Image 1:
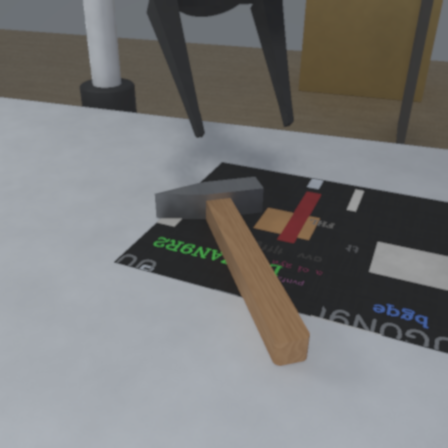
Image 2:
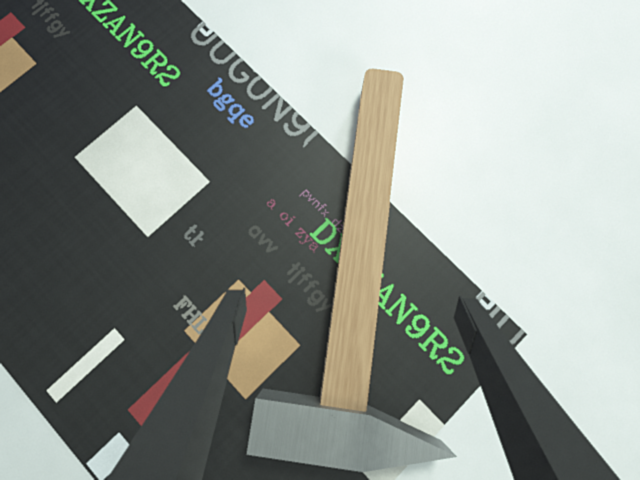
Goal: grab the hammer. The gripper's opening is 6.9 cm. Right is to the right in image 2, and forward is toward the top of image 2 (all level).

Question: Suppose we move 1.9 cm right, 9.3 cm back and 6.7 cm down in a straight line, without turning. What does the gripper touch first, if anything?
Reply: Nothing
